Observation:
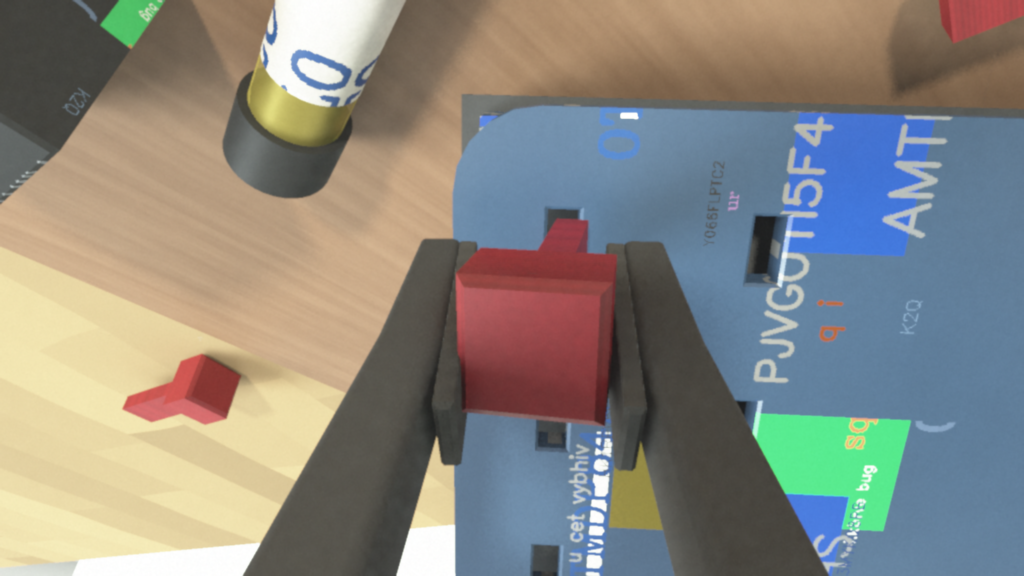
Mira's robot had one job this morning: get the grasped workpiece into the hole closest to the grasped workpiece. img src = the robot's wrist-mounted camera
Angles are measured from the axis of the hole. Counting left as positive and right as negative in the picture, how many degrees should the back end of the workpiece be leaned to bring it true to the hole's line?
-8°
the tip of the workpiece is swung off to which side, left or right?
right
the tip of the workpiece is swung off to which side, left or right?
right
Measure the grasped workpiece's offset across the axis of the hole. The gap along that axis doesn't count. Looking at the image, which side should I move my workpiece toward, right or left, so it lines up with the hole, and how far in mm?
Left, 1 mm
